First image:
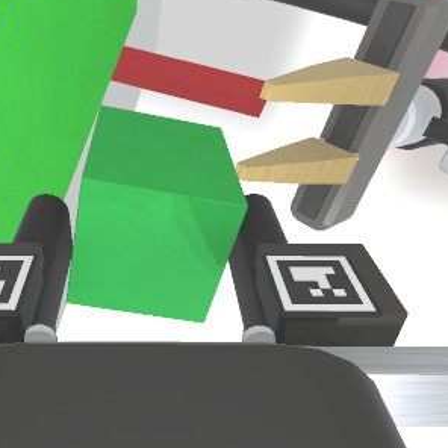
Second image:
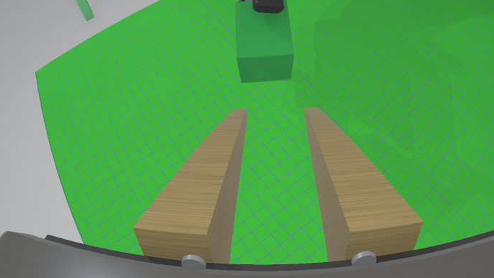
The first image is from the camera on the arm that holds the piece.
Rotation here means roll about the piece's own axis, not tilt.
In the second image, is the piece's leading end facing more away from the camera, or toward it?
toward
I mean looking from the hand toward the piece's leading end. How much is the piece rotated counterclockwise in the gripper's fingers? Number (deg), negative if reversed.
-11.2
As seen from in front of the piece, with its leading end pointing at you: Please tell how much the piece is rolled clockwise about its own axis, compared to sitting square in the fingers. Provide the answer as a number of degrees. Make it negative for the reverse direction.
-11.2
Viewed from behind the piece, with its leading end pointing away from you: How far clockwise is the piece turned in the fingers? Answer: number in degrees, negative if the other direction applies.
11.2
